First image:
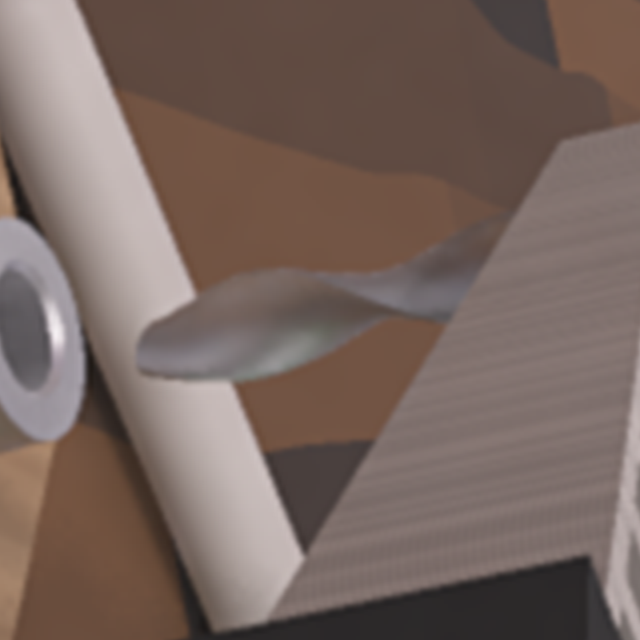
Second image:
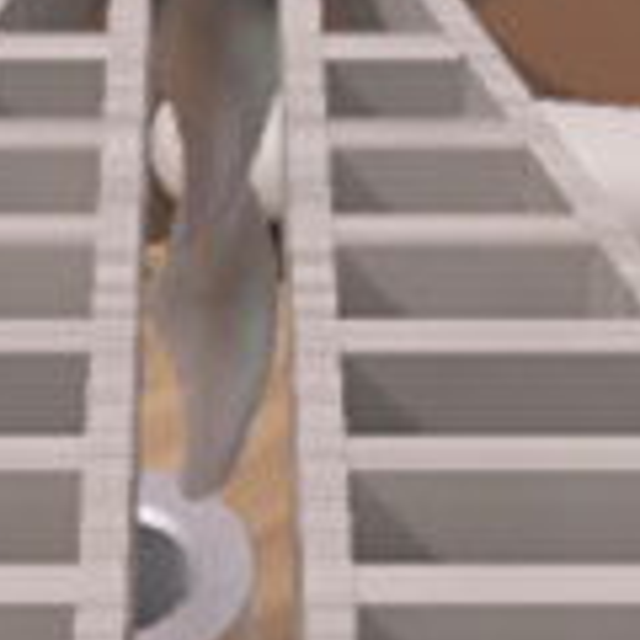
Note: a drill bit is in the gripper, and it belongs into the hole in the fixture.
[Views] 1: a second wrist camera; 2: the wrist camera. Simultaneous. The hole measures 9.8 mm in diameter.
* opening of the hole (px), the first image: [29, 328]
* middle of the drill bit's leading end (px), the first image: [153, 347]
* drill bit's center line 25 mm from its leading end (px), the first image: [449, 280]
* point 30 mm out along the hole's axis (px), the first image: [388, 232]
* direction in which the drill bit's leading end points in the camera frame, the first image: [-0.96, 0.24, 0.13]
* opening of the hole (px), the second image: [116, 568]
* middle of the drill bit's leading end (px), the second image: [212, 455]
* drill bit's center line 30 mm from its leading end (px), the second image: [212, 88]
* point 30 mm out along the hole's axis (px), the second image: [90, 212]
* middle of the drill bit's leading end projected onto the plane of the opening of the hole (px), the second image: [216, 533]
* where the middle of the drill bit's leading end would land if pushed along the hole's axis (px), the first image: [73, 368]

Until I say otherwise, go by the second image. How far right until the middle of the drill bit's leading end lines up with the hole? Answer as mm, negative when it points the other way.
-7

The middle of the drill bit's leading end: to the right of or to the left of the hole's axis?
right

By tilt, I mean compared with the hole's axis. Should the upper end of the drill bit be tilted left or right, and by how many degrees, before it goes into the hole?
Left, 2 degrees

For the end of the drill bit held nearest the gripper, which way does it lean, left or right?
right

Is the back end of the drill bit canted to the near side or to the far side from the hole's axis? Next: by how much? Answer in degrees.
0 degrees

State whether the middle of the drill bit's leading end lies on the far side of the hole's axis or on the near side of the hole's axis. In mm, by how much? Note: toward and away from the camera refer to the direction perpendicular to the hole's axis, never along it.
far side, 2 mm

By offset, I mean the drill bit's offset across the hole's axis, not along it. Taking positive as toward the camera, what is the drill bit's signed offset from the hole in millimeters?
-2 mm

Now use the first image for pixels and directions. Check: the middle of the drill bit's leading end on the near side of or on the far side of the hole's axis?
far side

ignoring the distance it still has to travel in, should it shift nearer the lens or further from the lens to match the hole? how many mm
nearer the lens, 6 mm
